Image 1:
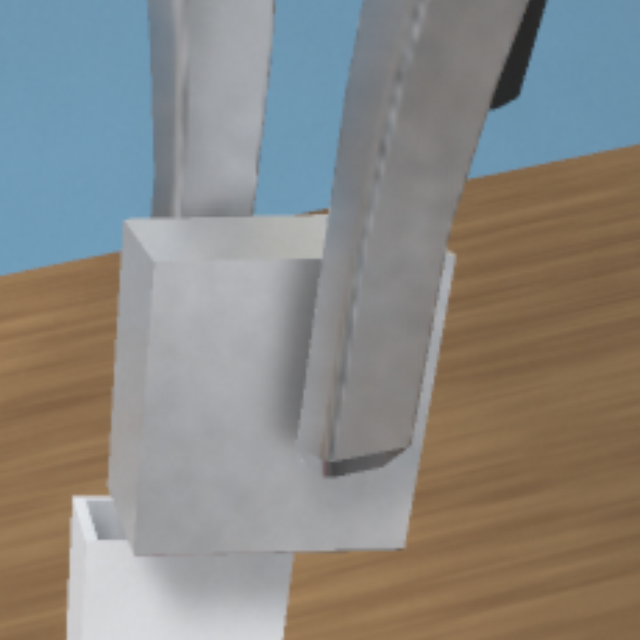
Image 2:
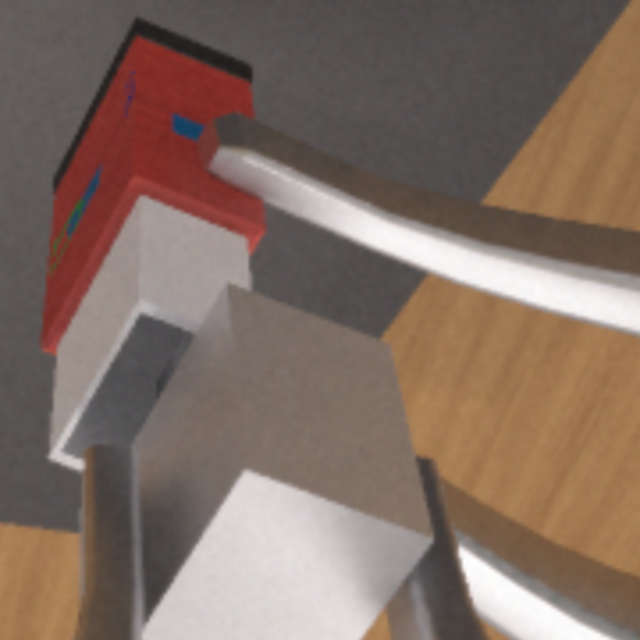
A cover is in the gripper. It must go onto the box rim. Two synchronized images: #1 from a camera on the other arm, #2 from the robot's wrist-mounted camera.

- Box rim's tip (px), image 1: (179, 517)
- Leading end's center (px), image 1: (247, 519)
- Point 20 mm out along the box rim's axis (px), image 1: (198, 301)
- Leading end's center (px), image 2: (245, 412)
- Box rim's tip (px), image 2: (149, 403)
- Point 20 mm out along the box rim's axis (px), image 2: (149, 557)
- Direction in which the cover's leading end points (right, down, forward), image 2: [0.10, -0.55, 0.83]
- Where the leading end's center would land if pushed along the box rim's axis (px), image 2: (243, 393)
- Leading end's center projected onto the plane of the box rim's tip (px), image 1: (244, 546)
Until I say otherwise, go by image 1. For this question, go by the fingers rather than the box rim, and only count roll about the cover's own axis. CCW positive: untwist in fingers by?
+22°
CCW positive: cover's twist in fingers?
-22°
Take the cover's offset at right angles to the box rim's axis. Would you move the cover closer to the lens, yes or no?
No
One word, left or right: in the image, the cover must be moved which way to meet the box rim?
left
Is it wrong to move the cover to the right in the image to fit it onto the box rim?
Yes
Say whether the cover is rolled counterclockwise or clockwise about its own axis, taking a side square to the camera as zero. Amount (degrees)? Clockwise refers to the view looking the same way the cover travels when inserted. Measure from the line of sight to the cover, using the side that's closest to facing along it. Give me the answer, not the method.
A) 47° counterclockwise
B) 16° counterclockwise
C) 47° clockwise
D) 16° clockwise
B
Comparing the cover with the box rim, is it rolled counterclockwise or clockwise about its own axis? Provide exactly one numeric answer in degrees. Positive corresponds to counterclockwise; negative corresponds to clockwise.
1
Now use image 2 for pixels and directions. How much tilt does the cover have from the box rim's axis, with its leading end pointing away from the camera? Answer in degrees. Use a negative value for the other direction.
-1
